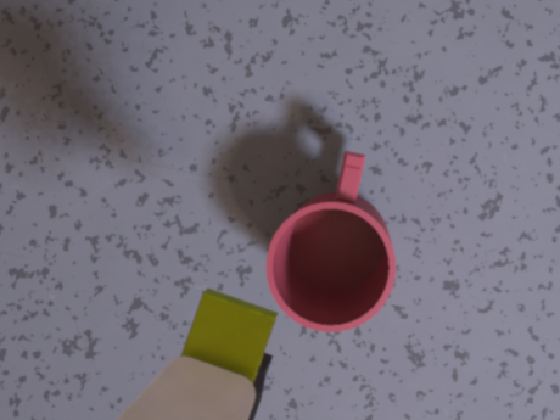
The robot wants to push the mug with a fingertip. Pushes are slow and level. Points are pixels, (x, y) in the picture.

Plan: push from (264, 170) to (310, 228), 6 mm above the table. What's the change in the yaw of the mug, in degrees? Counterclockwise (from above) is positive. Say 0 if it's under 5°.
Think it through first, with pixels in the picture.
In the picture, it goes mostly down.
The center of mass is at (337, 242). Projected to the push's height, it's at (339, 235).
The push's line passes left of the center of mass.
Pushing down, left of the center of mass, turns it counterclockwise.
Answer: 31
